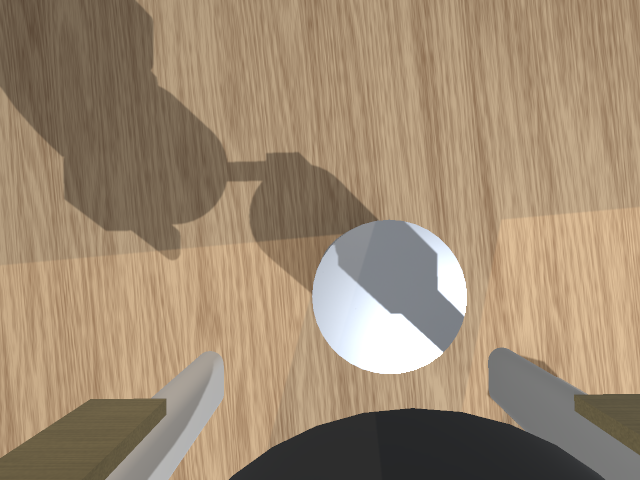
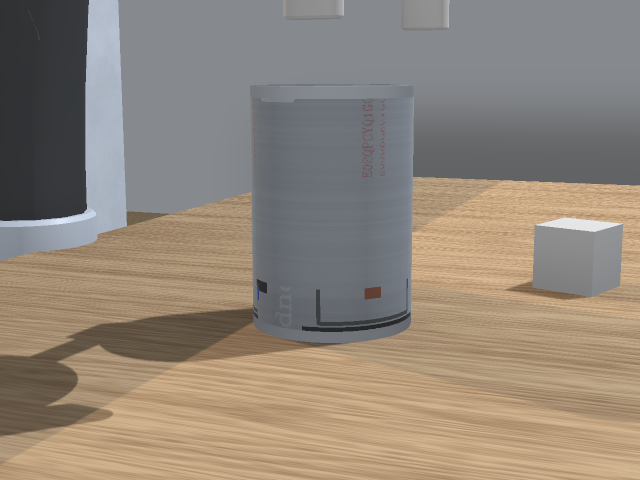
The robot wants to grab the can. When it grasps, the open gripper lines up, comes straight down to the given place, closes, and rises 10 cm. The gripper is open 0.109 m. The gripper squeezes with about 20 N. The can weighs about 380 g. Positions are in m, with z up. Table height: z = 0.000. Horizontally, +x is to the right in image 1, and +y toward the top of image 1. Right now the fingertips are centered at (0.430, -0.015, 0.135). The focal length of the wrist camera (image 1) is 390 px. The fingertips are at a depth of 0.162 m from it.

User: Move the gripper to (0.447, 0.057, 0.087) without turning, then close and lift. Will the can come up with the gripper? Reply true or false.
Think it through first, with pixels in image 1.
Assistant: Open fingertips: (280, 215) and (482, 211)
Their height above the table: 0.087 m
Way in: clear.
The fingers overlap it by 0.023 m from their tips.
They meet a corner or a slope.
That's too steep for friction to hold.
Answer: false

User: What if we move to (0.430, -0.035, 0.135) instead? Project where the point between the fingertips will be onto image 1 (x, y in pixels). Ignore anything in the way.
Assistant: (355, 424)

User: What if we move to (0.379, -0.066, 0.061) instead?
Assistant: (262, 417)
